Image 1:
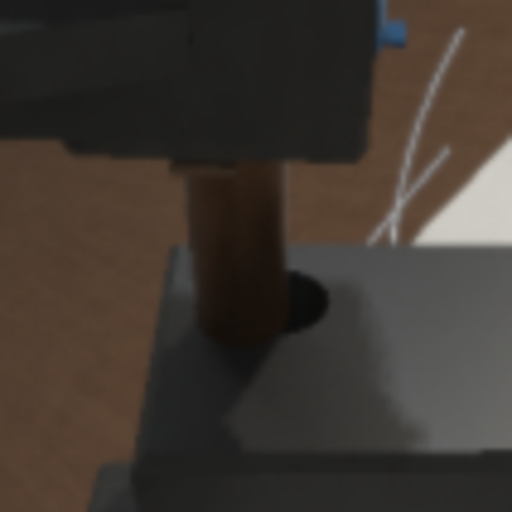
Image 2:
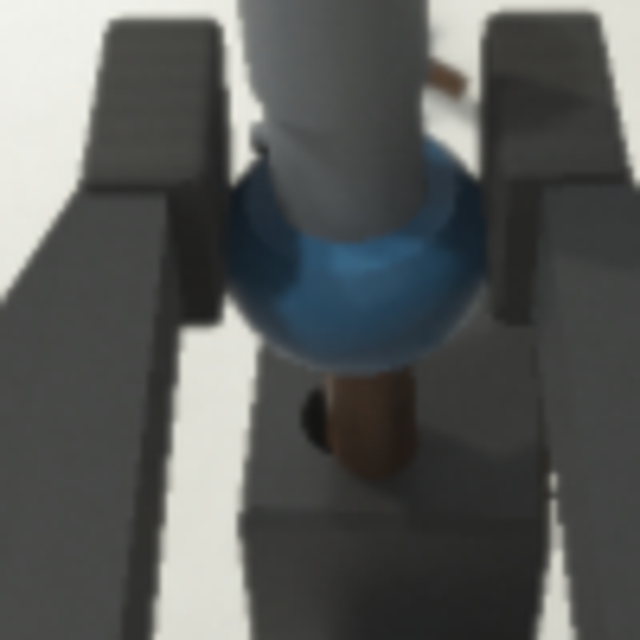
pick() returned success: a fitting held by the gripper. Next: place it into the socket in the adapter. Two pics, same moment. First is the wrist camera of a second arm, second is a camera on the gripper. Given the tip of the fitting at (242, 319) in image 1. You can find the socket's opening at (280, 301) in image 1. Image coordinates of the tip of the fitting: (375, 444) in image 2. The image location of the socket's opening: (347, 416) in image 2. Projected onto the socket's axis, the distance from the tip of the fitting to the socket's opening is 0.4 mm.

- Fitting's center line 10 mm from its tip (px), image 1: (236, 193)
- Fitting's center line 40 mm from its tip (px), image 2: (335, 30)
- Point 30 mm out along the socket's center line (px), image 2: (339, 144)
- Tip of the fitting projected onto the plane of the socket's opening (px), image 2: (375, 446)
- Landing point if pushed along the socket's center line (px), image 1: (242, 323)

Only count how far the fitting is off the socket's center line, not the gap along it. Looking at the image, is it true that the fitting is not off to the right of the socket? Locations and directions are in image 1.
Yes

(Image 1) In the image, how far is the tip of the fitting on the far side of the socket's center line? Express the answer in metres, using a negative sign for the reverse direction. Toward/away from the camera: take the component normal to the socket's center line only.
-0.0019

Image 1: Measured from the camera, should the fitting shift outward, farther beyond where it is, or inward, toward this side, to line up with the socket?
Outward

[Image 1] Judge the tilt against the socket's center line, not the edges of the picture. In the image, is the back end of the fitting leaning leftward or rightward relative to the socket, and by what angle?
Rightward, 3°

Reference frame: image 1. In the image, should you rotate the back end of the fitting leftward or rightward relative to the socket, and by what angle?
Leftward, 3°

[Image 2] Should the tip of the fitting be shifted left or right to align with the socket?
Left

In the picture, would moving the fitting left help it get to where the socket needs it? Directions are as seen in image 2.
Yes
